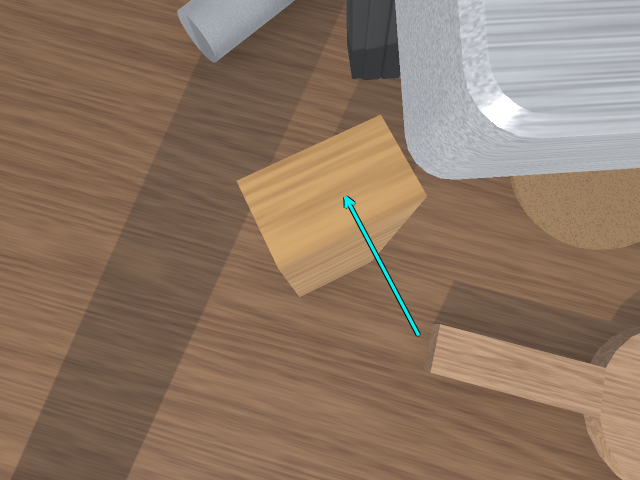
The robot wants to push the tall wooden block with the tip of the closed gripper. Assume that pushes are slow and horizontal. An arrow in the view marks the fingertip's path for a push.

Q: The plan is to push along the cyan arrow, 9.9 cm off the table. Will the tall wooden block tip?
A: Yes.
